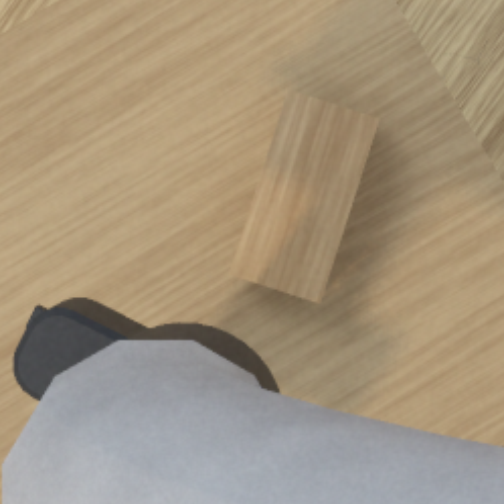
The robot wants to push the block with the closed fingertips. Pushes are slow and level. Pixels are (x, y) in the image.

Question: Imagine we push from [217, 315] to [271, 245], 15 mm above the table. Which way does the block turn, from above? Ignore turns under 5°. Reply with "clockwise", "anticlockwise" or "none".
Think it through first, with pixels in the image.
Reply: In the image, it goes mostly up.
The center of mass is at [305, 195].
The push's line passes through the center of mass.
Pushing up, through the center of mass, slides it with almost no turn.
Answer: none
